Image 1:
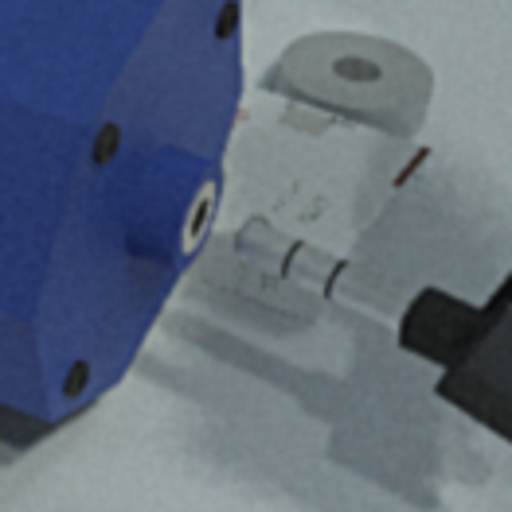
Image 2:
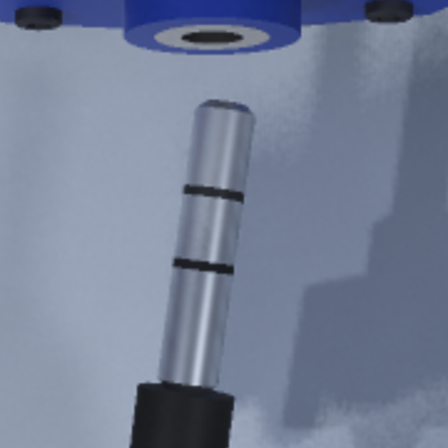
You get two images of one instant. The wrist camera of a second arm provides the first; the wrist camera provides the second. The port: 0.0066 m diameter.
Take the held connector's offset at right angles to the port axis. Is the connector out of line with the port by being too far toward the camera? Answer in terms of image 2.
No
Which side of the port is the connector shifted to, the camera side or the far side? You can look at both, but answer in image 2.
The far side, 1.5 mm.
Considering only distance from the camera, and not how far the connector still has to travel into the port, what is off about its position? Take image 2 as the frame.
It is too far from the camera
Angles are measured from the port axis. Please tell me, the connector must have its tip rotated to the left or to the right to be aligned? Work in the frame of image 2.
To the left.
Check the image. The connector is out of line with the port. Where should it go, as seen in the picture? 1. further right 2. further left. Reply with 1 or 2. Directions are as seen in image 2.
2
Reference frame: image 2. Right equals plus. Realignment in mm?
-1.5 mm
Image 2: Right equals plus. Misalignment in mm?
1.5 mm
